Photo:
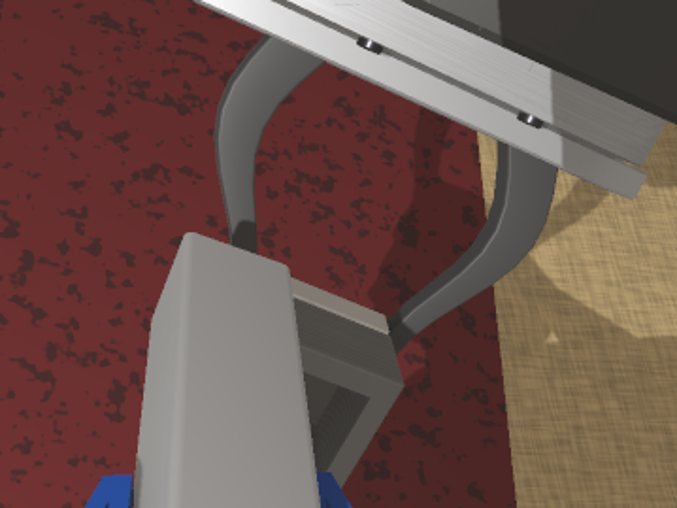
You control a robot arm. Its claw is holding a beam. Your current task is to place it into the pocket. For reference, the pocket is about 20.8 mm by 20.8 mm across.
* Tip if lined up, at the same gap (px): [301, 436]
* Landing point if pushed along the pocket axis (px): [219, 283]
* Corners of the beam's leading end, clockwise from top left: [186, 229], [292, 267], [250, 359], [149, 325]

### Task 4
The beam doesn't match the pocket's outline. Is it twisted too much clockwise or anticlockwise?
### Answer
anticlockwise

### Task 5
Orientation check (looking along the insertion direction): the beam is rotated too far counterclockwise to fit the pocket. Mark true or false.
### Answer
True
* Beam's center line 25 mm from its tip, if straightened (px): [219, 365]
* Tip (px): [219, 296]
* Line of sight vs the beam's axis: 26.0°
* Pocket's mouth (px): [300, 420]

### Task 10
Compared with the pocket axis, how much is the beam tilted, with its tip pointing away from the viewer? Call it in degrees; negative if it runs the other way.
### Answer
0.0

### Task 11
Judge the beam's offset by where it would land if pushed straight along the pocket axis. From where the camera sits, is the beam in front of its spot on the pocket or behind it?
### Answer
in front

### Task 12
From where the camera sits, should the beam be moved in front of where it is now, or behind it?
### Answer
behind
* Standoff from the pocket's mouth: 5.6 mm

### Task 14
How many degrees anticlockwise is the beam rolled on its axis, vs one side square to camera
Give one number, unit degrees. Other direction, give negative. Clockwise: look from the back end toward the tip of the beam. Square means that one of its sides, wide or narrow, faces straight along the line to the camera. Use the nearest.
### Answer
-21.0
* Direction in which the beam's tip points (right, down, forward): [0.00, -0.54, 0.84]
